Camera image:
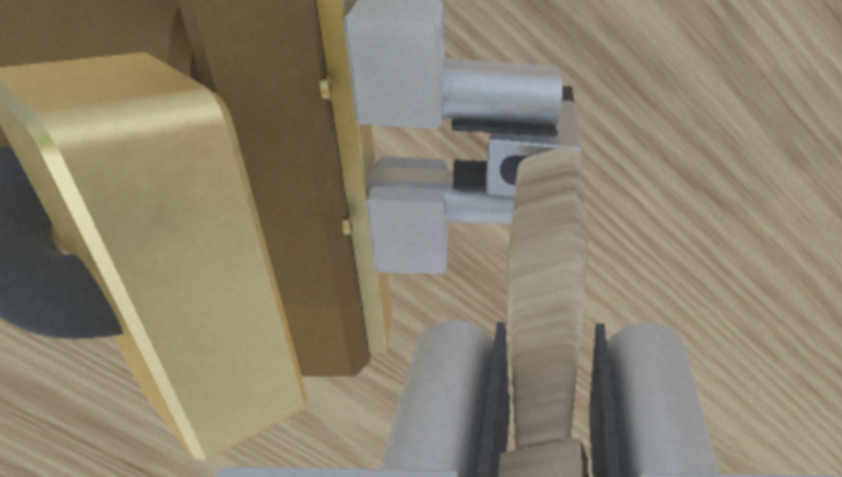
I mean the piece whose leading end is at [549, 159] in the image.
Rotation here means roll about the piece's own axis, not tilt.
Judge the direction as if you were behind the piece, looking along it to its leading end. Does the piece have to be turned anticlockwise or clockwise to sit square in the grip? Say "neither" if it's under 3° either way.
clockwise
